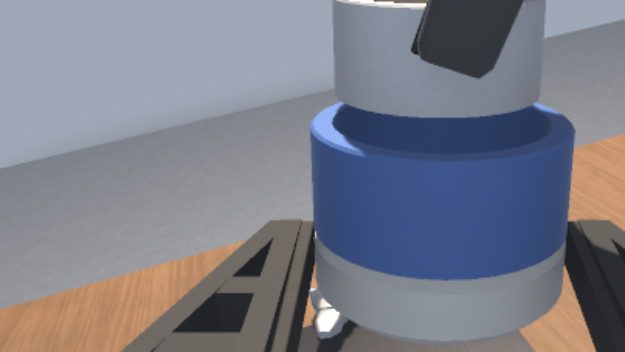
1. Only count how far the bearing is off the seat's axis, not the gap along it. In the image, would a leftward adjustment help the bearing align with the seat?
No
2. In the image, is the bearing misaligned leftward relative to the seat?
Yes
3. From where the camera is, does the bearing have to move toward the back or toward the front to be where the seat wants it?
front
